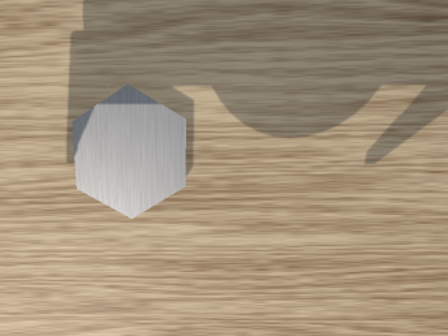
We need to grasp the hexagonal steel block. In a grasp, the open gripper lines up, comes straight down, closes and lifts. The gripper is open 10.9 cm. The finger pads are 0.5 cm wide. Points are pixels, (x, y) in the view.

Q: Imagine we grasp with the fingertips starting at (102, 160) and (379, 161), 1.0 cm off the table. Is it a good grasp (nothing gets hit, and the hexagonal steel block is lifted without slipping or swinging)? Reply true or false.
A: false
